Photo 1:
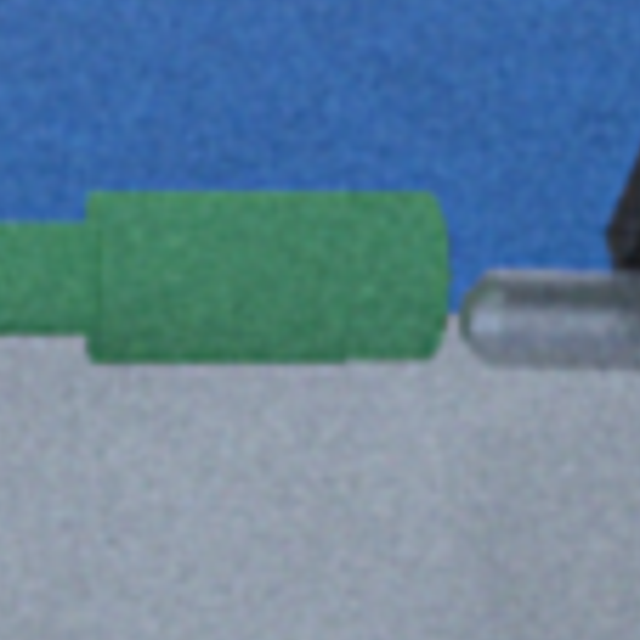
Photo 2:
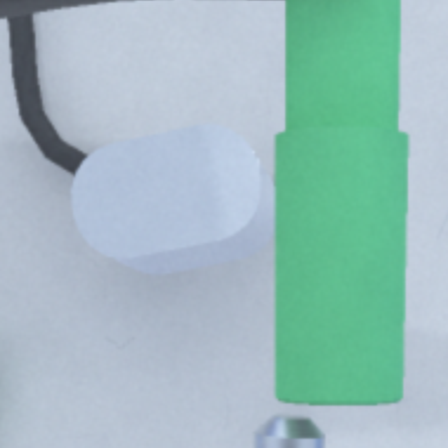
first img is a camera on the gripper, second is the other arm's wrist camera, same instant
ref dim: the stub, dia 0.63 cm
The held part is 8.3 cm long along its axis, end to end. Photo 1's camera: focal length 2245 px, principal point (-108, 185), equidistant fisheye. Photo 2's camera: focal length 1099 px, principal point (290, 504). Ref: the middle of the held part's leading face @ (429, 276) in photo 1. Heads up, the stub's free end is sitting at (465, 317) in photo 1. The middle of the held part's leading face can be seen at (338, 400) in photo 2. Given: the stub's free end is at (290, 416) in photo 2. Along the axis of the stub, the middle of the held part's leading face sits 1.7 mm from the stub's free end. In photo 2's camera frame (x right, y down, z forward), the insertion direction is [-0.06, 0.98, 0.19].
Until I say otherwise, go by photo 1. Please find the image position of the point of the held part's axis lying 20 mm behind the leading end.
(117, 277)

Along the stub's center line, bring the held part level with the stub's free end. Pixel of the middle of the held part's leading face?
(455, 276)

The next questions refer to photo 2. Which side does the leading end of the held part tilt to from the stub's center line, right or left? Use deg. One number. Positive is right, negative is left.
3

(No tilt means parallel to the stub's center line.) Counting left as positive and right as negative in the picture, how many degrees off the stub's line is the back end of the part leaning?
3°

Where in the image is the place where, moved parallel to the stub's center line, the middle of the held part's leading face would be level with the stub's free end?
(337, 420)

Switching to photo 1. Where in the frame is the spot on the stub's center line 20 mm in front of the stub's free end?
(146, 307)

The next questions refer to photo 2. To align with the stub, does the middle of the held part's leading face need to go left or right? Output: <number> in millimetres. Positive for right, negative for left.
-4.0

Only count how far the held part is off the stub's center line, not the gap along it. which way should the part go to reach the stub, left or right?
left

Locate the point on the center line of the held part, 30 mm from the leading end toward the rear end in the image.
(342, 27)

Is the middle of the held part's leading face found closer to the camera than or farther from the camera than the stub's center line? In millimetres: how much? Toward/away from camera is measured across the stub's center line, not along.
Closer, 0.5 mm

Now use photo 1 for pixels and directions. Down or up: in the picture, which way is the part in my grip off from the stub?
up
